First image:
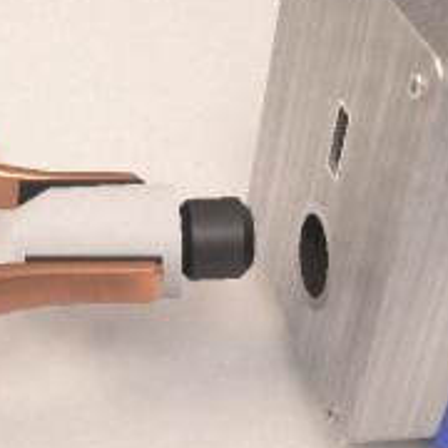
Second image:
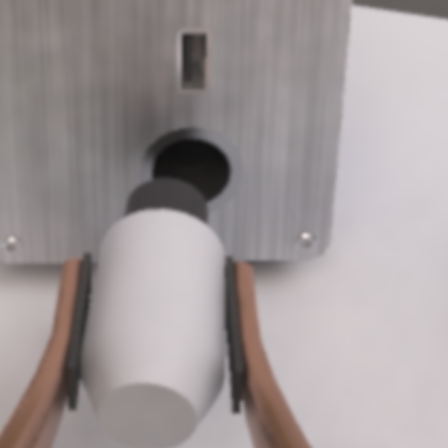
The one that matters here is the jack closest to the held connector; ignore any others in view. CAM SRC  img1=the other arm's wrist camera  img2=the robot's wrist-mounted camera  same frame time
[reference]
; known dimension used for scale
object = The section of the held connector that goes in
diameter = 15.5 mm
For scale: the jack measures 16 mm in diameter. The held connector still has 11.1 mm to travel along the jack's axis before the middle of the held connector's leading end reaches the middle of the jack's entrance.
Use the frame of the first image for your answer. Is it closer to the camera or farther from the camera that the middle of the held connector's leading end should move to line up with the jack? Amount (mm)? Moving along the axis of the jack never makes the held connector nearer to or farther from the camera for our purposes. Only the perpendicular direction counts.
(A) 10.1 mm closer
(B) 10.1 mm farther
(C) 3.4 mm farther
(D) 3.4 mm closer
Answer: D
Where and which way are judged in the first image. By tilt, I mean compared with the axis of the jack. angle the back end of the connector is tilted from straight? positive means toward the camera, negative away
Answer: -7°
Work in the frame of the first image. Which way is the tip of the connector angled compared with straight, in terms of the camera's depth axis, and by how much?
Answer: Toward the camera, 7°
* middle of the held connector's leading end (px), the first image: (250, 236)
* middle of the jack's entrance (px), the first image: (313, 255)
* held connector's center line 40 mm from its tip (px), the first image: (37, 247)
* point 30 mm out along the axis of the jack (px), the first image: (155, 262)
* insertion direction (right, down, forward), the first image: [0.99, -0.04, 0.17]
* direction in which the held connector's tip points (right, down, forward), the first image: [1.00, -0.05, 0.04]
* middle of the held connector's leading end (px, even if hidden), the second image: (167, 202)
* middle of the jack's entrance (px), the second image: (191, 172)
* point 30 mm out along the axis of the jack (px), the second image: (200, 278)
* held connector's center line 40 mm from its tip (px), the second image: (149, 392)
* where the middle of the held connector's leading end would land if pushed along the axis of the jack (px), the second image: (166, 168)
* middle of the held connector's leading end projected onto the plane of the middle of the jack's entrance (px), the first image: (306, 234)
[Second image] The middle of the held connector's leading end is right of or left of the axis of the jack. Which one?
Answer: left
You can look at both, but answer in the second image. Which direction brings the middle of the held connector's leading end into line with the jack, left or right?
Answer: right
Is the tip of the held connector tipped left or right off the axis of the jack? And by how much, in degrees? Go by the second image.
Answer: right, 6 deg
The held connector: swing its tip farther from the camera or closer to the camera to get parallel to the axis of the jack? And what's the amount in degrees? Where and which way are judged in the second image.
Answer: farther, 4 deg
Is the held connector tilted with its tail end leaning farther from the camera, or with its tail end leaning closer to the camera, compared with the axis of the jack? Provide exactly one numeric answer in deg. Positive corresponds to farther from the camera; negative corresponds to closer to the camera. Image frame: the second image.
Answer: 4
